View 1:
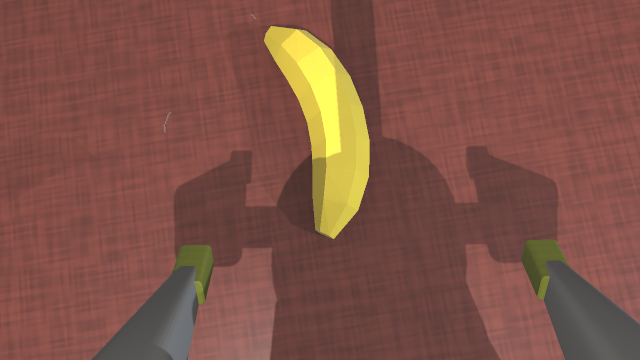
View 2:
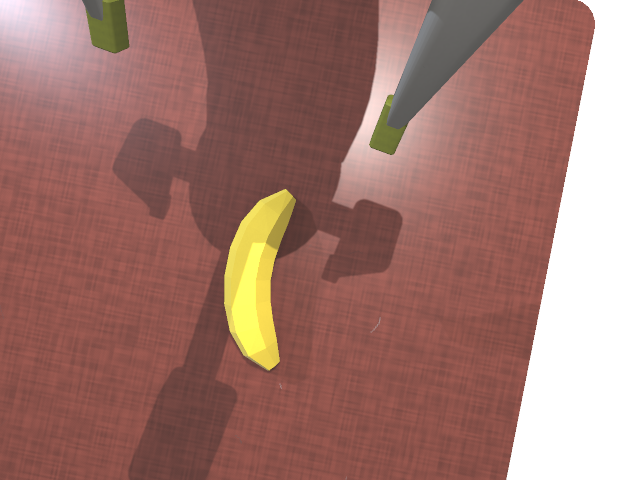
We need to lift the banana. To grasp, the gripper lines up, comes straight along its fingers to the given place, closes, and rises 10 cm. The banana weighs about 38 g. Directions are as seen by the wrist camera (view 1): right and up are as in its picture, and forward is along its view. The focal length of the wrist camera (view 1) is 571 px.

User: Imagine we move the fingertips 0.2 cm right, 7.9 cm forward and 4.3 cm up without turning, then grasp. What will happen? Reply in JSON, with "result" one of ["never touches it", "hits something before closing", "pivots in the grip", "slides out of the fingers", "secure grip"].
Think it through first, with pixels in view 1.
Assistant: Open fingertips: (250, 131) and (460, 127)
Their height above the table: 3.4 cm
Way in: clear.
Between the pads: nothing. They close 1.2 cm short of it.
Answer: {"result": "never touches it"}
